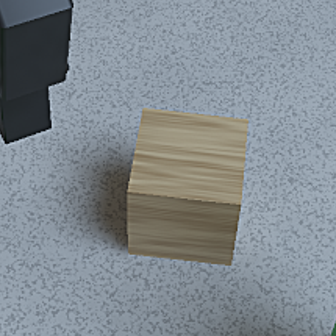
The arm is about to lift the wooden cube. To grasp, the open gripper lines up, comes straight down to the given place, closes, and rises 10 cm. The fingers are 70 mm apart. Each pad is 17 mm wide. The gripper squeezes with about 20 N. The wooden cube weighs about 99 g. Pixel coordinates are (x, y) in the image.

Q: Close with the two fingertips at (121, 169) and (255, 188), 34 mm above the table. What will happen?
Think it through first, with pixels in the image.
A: Way in: clear.
The fingers overlap it by 21 mm from their tips.
Width at the pads: 55 mm
Once gripped, the pads press on it head-on.
Weight: about 99 g
Center of mass: (187, 187), 0 mm horizontally from the middle of where it's gripped
The pads can hold that.
Answer: It's held firmly, and lifts cleanly.
